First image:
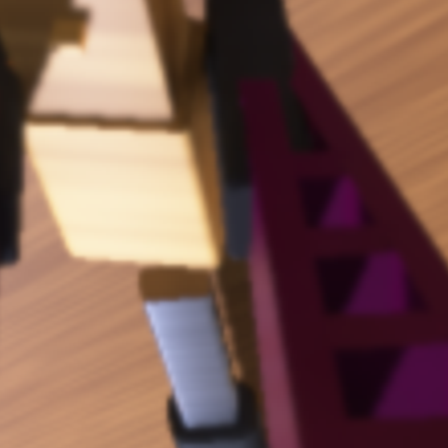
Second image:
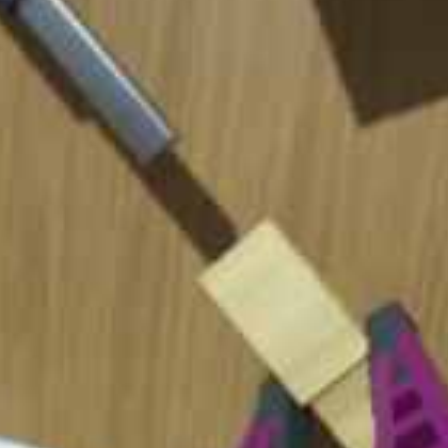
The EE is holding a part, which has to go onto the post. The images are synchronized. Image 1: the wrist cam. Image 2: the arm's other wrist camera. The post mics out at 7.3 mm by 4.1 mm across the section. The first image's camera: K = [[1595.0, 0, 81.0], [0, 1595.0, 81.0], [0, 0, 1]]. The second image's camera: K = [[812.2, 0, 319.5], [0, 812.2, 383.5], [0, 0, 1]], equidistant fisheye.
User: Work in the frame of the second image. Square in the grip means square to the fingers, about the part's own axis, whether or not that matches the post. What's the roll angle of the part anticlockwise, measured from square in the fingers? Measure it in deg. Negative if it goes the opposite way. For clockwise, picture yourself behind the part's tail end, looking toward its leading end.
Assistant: -10
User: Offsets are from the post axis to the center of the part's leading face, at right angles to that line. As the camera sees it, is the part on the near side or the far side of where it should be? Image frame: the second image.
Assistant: the near side
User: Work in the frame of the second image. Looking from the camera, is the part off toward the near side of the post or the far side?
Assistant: Near side
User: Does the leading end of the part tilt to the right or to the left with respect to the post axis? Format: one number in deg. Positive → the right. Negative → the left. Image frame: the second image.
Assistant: 0
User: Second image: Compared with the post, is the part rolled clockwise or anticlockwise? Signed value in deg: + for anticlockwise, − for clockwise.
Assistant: -11
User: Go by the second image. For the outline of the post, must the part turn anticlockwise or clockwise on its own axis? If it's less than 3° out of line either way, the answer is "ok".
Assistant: Anticlockwise
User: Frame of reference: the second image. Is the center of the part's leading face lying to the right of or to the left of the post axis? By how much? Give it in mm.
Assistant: Left, 0.9 mm
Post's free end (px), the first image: [174, 282]
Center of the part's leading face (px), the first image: [151, 210]
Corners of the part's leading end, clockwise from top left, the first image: [86, 154], [233, 164], [220, 269], [68, 257]
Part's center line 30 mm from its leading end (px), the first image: [98, 30]
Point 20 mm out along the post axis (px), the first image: [148, 192]
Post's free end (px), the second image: [164, 151]
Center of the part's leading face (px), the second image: [238, 250]
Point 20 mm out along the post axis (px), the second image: [242, 245]
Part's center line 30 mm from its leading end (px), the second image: [363, 402]
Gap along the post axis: 20.5 mm
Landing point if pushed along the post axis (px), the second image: [157, 152]
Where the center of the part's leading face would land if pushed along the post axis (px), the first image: [178, 301]
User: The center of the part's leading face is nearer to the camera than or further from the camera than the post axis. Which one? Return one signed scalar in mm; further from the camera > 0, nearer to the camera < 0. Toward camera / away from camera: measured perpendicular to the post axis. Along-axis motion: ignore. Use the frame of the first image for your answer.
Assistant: -2.1
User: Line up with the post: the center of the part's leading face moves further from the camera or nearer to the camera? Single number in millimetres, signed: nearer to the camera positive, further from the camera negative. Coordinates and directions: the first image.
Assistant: -2.1
